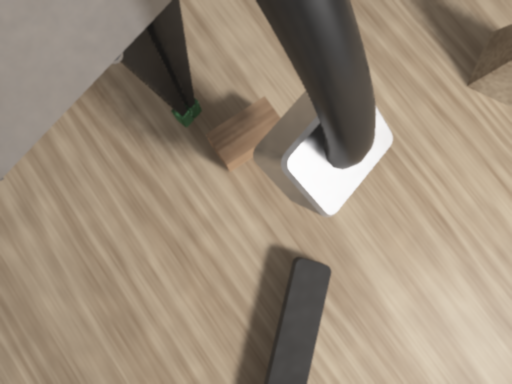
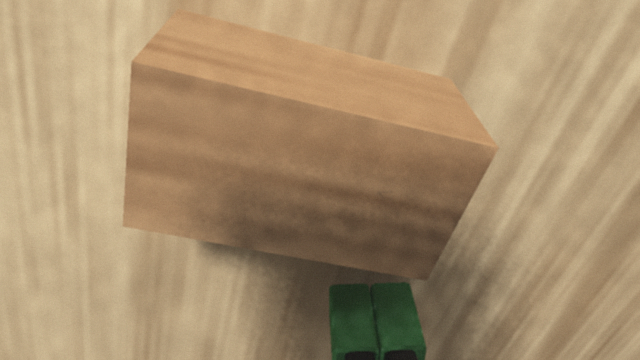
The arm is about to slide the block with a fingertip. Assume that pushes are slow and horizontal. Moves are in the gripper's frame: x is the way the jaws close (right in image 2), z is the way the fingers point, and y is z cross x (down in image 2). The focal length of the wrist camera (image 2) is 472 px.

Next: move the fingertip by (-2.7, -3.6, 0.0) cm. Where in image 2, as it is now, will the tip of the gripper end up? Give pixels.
(188, 129)

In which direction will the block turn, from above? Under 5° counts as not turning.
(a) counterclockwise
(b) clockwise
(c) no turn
b
